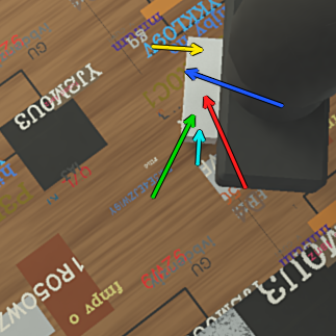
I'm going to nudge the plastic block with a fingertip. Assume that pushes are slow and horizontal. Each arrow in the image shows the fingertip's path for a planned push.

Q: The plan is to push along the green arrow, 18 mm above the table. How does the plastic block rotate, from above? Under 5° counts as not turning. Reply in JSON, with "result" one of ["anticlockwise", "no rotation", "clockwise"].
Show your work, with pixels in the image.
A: The push goes from [153, 196] to [192, 116].
In the image, it goes mostly up.
The center of mass is at [201, 90].
The push's line passes through the center of mass.
Pushing up, through the center of mass, slides it with almost no turn.
Answer: {"result": "no rotation"}
